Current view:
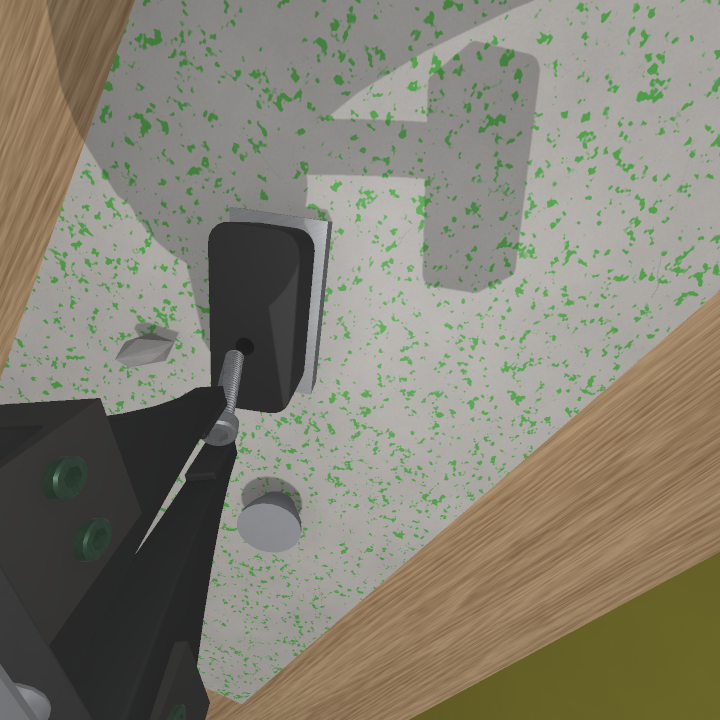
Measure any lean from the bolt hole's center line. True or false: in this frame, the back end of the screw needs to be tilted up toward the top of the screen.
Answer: True

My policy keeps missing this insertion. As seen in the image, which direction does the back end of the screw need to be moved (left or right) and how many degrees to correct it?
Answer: Left, 12 degrees

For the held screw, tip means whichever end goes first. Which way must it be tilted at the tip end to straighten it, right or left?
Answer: right
